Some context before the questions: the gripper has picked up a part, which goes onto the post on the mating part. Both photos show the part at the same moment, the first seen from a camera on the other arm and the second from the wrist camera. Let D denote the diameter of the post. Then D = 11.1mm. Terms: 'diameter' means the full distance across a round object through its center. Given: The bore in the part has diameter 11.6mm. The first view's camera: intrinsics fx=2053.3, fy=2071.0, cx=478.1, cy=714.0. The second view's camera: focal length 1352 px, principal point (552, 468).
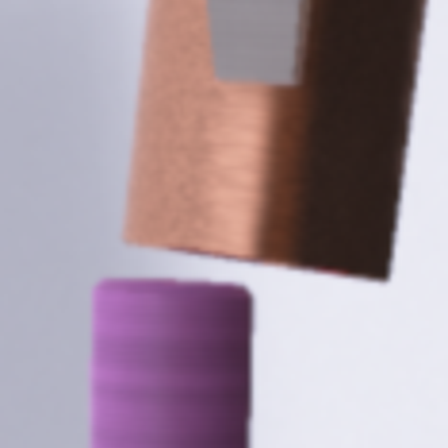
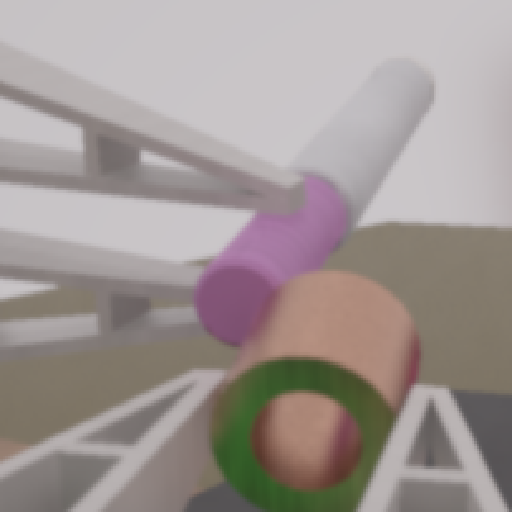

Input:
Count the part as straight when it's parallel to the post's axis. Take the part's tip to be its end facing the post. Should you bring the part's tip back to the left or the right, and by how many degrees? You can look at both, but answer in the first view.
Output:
The right, 6°
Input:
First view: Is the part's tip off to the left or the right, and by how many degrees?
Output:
The left, 6°
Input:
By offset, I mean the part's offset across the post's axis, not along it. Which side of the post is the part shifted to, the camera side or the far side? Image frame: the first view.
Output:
The far side, 11 mm.
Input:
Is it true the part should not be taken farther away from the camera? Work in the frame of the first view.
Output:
Yes
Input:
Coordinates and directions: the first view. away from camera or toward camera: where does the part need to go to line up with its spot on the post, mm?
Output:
toward camera, 11 mm
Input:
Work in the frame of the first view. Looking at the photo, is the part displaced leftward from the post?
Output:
No
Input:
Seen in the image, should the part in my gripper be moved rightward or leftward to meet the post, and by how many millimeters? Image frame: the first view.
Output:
Leftward, 6 mm
